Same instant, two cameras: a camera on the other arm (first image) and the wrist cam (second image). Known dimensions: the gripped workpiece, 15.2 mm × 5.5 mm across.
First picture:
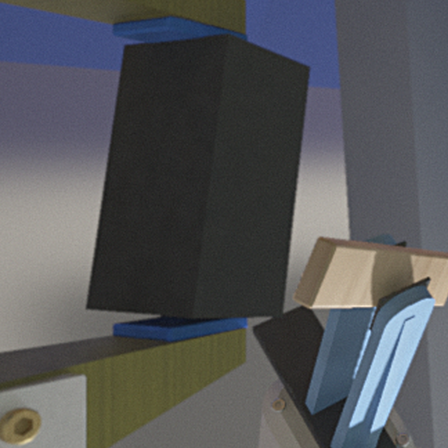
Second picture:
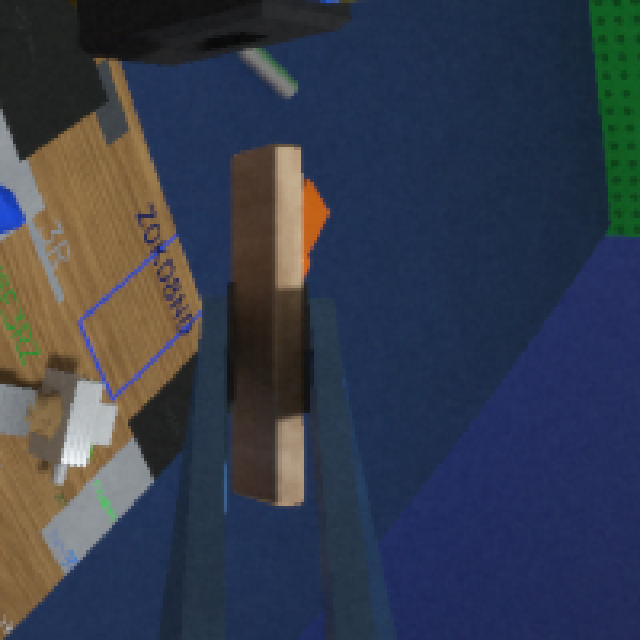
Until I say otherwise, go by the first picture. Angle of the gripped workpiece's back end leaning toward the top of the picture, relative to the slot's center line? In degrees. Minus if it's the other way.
0.1
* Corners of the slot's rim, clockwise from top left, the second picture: (163, 49), (239, 31), (274, 36), (197, 53)
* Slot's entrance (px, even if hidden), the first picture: (253, 198)
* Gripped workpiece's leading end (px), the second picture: (266, 149)
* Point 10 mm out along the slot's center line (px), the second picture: (221, 96)
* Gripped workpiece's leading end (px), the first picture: (313, 271)
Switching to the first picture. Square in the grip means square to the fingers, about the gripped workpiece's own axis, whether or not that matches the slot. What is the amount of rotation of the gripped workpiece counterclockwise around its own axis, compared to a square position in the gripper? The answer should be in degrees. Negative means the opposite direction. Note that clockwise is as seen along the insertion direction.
-29.3
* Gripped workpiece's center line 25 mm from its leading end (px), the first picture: (378, 275)
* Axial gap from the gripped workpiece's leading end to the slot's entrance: 21.2 mm
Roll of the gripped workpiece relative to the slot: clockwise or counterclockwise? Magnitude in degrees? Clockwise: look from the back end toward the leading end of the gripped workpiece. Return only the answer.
19.8° counterclockwise
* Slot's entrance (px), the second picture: (217, 43)
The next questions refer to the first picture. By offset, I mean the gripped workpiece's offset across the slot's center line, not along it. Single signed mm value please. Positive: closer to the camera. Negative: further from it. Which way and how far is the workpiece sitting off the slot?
-3.2
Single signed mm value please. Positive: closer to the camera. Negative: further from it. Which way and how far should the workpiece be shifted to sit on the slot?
3.2
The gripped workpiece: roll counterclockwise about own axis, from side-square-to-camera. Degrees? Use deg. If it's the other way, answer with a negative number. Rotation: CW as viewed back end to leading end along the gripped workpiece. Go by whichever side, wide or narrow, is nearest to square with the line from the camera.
19.4
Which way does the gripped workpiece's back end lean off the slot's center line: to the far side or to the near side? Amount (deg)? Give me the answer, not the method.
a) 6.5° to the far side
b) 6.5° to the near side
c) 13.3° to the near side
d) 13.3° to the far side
a
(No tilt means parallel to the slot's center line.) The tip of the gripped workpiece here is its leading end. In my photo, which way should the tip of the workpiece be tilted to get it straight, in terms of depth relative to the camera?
Away from the camera
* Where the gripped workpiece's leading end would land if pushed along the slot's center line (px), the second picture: (257, 28)
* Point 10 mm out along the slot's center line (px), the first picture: (294, 205)
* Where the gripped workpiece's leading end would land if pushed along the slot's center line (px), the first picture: (229, 266)
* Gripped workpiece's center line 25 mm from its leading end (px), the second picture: (265, 295)
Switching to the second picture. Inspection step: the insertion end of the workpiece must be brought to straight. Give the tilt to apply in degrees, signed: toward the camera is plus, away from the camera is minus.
4.6°
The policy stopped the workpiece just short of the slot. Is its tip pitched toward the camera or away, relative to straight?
Its tip is pitched away from the camera.
